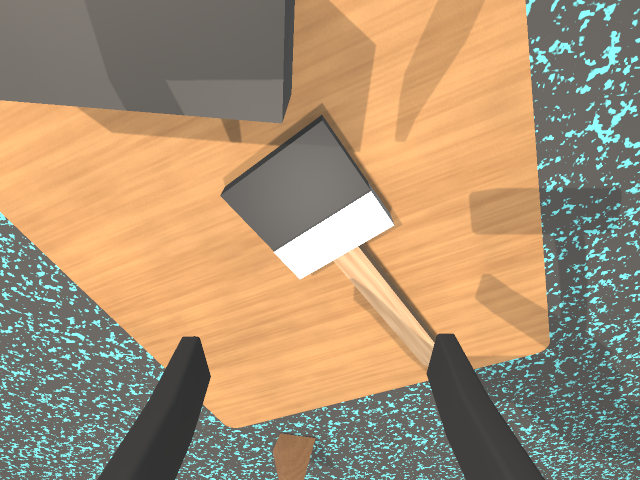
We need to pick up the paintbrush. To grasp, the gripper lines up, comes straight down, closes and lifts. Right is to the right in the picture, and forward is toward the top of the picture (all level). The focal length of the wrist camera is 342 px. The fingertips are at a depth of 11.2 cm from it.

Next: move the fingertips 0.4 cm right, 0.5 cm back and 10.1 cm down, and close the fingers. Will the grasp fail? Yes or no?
Yes
